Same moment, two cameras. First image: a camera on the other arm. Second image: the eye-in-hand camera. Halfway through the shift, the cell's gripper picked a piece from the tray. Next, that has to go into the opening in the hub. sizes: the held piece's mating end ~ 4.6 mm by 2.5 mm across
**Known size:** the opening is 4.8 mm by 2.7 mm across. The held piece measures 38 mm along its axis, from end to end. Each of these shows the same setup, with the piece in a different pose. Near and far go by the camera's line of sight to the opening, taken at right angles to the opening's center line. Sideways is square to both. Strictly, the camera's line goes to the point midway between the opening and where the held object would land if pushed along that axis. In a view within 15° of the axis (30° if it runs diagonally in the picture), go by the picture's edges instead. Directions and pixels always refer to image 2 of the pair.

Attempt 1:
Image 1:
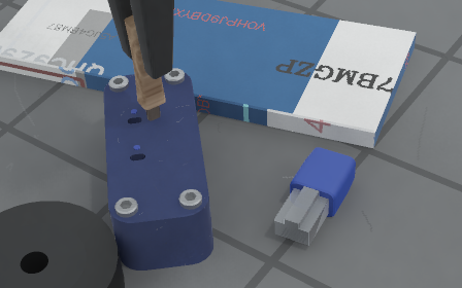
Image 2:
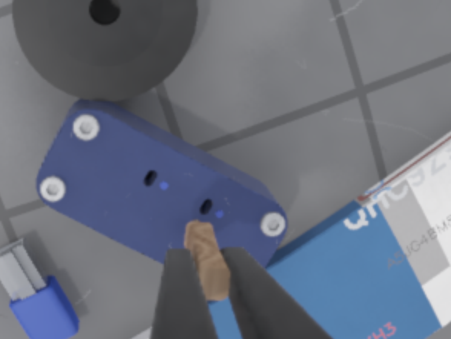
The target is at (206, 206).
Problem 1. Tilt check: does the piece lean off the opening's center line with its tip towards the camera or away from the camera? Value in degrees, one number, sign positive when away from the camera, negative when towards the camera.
0
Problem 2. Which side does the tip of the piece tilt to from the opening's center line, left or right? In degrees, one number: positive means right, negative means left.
0
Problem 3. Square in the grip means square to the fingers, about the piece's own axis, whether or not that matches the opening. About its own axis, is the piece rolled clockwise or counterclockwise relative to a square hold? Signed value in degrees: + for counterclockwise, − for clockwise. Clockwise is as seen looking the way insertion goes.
-4
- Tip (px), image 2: (195, 227)
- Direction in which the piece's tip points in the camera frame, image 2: [0.01, -0.16, 0.99]

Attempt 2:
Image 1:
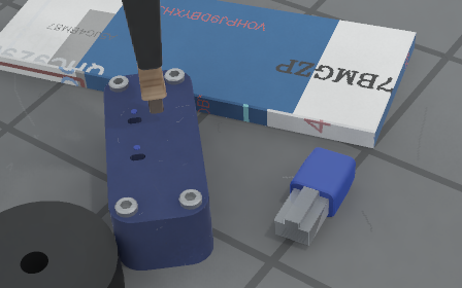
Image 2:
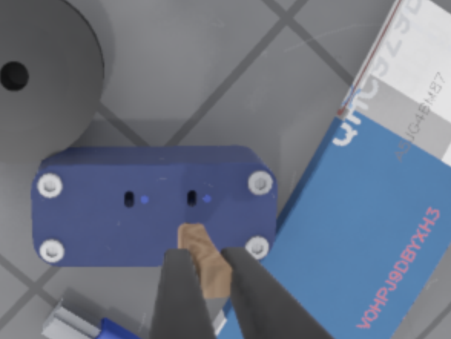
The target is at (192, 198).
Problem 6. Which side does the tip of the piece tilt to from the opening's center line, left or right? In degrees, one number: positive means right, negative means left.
-5
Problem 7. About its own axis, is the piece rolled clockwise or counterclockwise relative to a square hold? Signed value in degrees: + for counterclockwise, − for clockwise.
0
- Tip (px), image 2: (186, 229)
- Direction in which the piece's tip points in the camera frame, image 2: [-0.07, -0.12, 0.99]

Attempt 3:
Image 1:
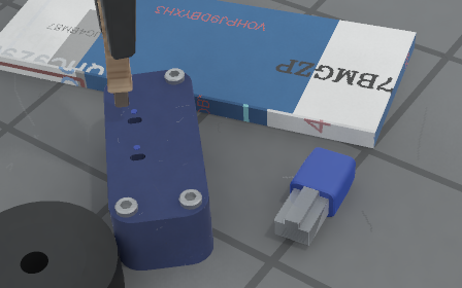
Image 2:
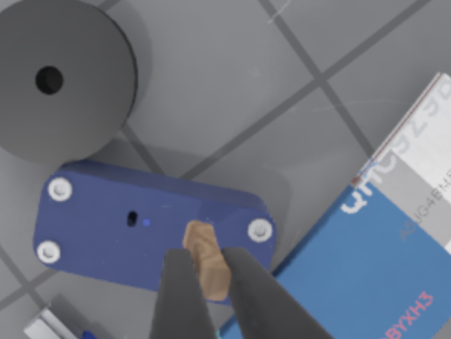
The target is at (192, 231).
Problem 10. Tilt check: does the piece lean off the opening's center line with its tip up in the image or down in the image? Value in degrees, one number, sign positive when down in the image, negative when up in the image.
-4
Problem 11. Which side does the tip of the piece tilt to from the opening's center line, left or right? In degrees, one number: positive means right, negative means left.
-6
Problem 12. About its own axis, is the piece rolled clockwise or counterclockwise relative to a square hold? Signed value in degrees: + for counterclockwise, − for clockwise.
-12
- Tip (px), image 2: (195, 227)
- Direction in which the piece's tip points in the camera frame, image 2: [0.00, -0.15, 0.99]
